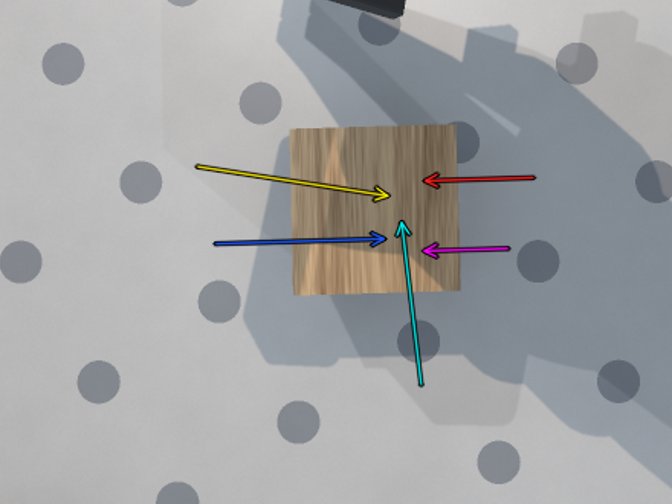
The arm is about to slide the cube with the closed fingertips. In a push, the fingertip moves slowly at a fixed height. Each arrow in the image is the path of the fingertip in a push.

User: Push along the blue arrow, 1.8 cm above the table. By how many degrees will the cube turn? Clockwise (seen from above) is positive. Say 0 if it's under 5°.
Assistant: -20
